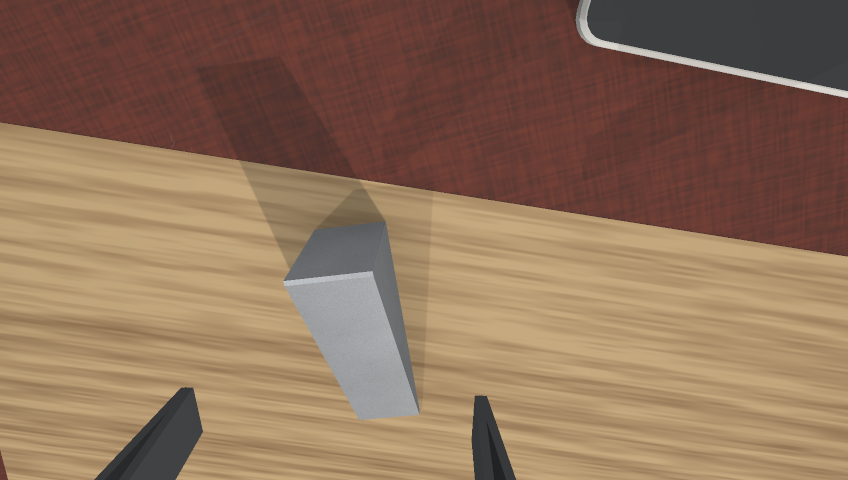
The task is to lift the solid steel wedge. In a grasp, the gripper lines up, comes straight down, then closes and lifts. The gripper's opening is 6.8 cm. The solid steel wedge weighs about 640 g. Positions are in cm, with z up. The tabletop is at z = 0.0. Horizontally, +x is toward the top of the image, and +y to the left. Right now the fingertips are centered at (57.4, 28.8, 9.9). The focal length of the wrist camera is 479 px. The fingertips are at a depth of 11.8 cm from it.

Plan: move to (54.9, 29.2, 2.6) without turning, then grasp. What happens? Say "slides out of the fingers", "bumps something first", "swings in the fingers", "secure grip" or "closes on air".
secure grip

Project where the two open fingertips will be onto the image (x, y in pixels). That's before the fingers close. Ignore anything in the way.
(281, 328) and (448, 333)

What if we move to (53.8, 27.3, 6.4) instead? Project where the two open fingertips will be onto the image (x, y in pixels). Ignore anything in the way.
(306, 418) and (504, 424)

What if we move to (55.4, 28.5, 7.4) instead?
(256, 402) and (474, 408)

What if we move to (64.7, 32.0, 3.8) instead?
(140, 77) and (363, 82)

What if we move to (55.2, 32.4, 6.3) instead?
(153, 381) and (355, 386)
